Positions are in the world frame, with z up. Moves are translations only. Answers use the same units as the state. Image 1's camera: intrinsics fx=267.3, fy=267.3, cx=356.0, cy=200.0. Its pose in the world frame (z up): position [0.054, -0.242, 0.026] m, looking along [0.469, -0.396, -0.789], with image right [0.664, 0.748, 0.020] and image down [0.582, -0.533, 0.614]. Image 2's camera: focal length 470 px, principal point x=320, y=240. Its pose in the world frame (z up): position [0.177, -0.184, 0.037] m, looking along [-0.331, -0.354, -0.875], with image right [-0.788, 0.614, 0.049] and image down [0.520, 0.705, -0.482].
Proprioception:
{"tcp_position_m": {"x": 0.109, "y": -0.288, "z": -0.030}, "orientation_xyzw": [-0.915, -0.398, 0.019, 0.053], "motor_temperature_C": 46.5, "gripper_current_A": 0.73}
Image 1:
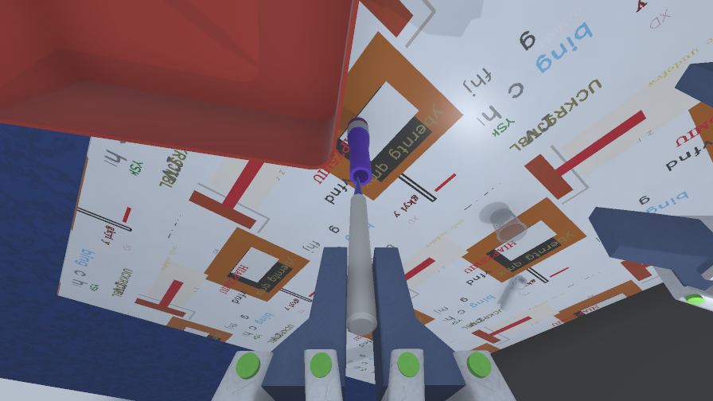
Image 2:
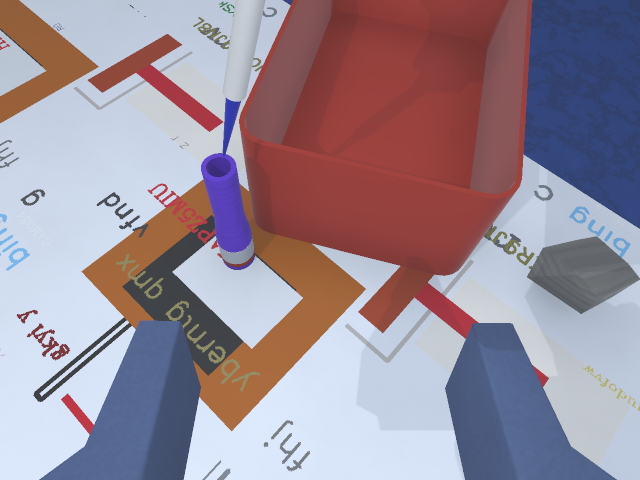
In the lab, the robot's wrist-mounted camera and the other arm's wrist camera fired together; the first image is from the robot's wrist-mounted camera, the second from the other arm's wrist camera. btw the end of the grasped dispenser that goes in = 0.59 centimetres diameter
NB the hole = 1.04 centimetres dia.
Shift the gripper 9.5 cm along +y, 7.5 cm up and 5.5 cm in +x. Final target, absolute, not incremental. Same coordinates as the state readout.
{"x": 0.164, "y": -0.193, "z": 0.045}
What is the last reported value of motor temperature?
46.5 C
